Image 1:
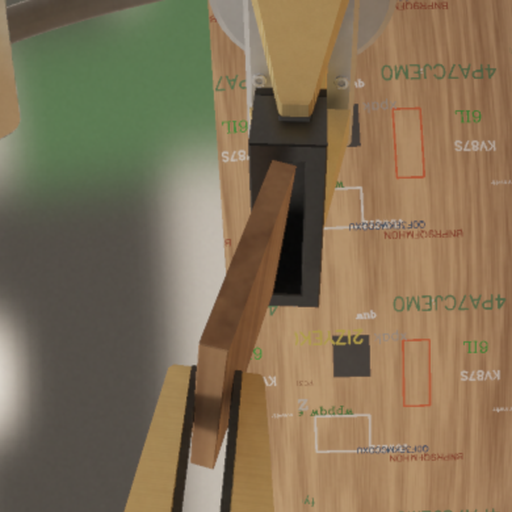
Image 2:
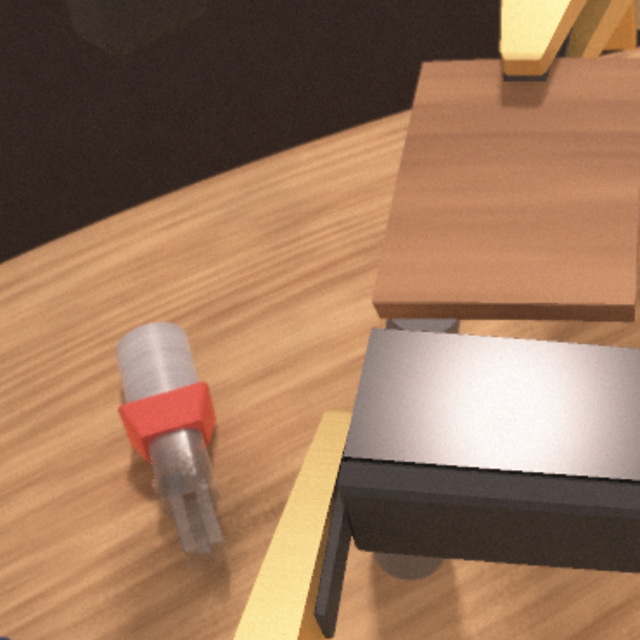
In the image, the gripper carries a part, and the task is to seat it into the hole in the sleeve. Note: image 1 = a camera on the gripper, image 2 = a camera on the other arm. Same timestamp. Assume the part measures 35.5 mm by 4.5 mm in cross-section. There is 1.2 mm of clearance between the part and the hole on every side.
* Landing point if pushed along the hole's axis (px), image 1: [274, 206]
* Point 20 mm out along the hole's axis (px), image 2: [562, 266]
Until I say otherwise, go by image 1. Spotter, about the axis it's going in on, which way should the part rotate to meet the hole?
Counterclockwise
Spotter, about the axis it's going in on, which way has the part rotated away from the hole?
Clockwise
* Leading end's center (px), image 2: [501, 312]
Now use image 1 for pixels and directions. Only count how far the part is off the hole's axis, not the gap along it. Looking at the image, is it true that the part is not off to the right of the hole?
Yes
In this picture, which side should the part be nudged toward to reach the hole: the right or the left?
It should be nudged toward the right.
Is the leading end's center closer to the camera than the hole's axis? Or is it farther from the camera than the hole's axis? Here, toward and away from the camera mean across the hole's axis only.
Closer
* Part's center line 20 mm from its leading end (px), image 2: [516, 193]
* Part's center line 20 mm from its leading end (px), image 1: [247, 301]
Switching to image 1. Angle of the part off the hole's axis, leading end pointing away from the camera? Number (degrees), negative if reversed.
-1
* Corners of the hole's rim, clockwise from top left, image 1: [270, 162], [305, 163], [301, 295], [272, 294]
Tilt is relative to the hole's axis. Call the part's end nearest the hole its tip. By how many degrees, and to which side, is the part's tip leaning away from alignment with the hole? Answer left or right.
10 degrees, right
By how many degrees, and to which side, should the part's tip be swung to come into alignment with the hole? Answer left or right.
10 degrees, left
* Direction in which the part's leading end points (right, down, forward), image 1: [0.26, -0.78, 0.58]
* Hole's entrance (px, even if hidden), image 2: [553, 377]
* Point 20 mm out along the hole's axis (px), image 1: [283, 300]
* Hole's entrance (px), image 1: [287, 234]
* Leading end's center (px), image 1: [272, 231]
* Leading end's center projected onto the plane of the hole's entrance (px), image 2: [495, 359]
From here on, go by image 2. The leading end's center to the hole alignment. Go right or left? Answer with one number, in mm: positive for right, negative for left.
7.7
